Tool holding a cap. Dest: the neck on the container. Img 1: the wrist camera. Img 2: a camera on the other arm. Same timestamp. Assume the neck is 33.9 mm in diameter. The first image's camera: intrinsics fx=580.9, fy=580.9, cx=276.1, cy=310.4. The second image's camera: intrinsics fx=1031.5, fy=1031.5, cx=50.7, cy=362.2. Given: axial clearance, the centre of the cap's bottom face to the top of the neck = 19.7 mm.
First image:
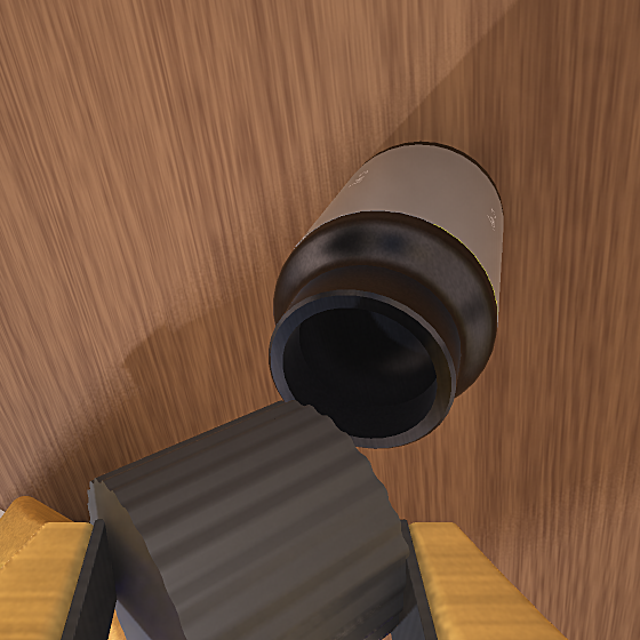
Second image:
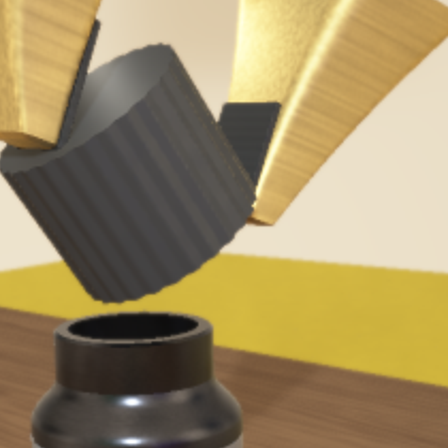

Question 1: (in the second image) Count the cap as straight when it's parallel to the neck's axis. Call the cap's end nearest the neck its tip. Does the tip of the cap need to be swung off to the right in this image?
No.
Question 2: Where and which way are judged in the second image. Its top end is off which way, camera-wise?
Toward the camera.
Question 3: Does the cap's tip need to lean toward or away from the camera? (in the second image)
It needs to lean toward the camera.
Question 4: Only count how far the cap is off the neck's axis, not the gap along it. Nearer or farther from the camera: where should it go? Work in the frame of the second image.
farther
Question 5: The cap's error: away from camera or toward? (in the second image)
Toward the camera.
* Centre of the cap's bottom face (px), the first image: [322, 513]
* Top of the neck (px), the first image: [356, 376]
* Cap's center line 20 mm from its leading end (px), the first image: [215, 574]
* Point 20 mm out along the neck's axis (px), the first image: [326, 452]
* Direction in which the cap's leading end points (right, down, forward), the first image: [0.81, -0.26, 0.53]
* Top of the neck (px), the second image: [132, 325]
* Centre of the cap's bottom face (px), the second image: [168, 238]
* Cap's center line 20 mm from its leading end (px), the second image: [114, 156]
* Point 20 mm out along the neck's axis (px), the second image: [129, 231]
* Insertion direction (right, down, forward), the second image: [0.05, 0.97, 0.24]
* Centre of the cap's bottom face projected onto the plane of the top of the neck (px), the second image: [170, 336]
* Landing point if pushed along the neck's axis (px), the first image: [350, 434]
